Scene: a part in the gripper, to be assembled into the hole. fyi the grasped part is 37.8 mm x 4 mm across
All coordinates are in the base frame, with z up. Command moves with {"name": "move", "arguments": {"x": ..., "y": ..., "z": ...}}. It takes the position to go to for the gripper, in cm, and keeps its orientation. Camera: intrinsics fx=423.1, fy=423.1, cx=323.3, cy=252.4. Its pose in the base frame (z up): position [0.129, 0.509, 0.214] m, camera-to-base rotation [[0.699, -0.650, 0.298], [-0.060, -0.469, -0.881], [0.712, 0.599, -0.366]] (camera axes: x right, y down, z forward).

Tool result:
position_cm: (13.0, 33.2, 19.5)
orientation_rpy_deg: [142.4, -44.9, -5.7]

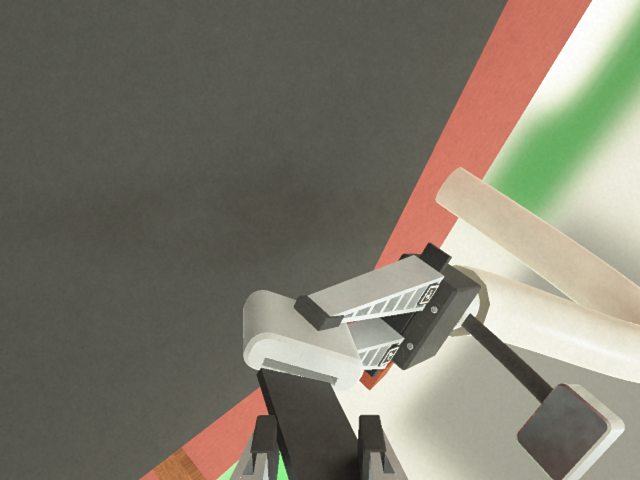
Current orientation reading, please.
[142.4, -44.9, -5.7]
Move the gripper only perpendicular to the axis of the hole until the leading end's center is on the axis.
{"name": "move", "arguments": {"x": 13.1, "y": 32.7, "z": 19.9}}
